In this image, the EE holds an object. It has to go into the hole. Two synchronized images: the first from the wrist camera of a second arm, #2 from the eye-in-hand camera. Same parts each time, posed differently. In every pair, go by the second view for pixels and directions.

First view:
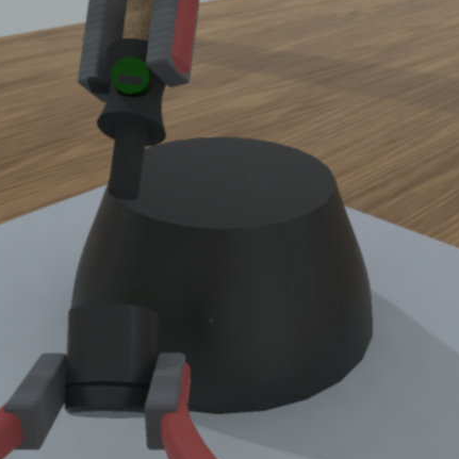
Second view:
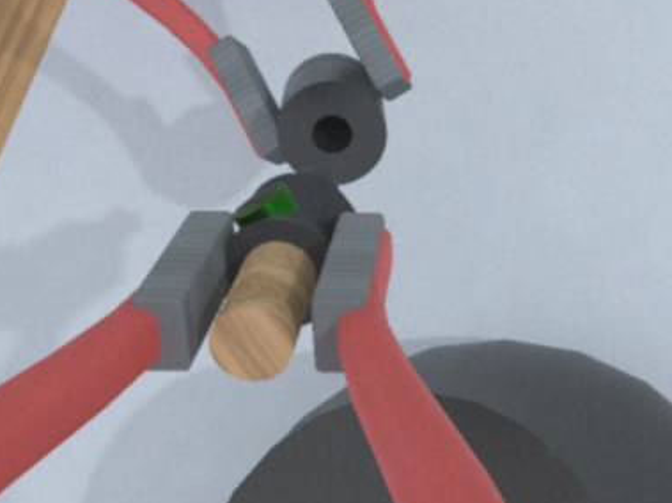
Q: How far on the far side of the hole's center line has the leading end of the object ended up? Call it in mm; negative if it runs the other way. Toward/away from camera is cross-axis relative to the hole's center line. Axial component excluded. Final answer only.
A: -0.5
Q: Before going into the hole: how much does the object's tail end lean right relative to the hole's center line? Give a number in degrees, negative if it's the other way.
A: -7.1
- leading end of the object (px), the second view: [316, 185]
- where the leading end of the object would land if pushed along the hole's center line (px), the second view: [320, 131]
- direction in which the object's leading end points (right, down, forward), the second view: [0.00, -0.42, 0.91]
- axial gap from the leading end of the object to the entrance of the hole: 29.7 mm

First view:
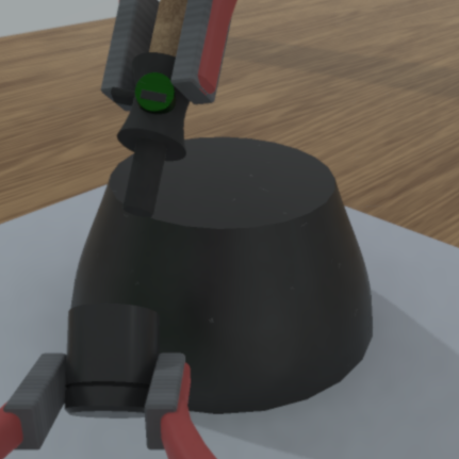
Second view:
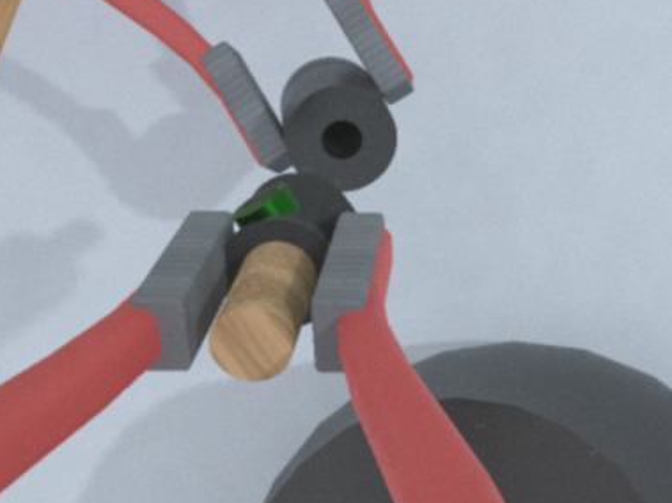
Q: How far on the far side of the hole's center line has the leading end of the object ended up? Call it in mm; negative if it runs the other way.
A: -1.5
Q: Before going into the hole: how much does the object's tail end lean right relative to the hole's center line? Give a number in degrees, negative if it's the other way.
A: -12.6
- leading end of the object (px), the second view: [316, 185]
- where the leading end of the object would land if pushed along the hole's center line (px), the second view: [307, 140]
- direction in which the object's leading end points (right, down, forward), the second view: [0.00, -0.42, 0.91]
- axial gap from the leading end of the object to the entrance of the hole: 24.5 mm

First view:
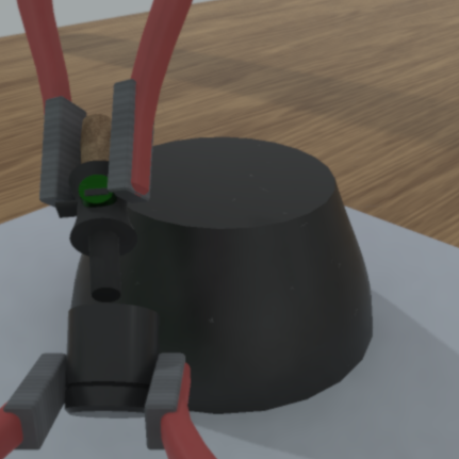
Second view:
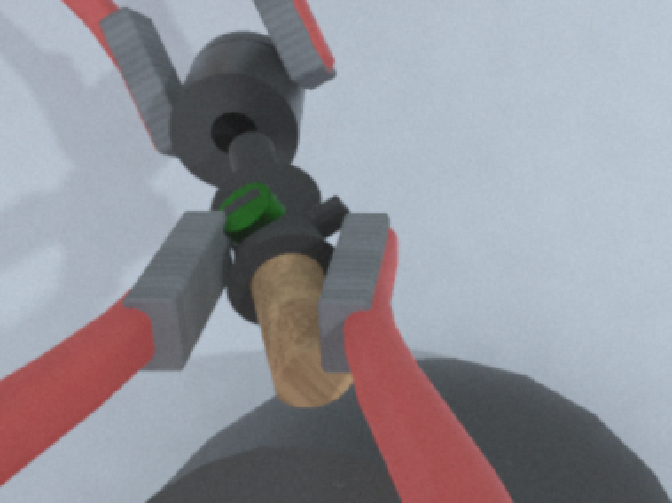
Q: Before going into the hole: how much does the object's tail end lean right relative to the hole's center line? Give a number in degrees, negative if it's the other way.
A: 15.2
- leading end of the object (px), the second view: [251, 150]
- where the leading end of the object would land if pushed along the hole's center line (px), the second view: [254, 137]
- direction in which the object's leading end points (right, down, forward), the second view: [-0.31, -0.61, 0.73]
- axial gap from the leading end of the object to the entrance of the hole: 5.6 mm
